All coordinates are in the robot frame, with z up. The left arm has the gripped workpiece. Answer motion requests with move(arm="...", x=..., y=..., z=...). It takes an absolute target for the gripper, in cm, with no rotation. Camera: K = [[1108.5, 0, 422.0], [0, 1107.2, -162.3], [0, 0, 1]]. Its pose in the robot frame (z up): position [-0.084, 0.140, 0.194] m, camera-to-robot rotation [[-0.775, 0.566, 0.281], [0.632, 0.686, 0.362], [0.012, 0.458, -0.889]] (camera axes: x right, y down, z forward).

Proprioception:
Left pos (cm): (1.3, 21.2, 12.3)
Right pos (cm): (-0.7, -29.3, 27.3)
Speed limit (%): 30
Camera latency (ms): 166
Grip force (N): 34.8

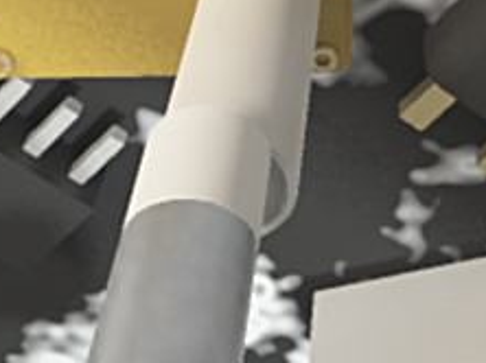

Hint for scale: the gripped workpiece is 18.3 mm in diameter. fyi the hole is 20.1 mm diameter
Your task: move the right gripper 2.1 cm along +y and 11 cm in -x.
move(arm="right", x=-11.7, y=-27.2, z=27.3)
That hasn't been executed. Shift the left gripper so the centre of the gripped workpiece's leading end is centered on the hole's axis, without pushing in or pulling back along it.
move(arm="left", x=1.8, y=22.0, z=12.3)
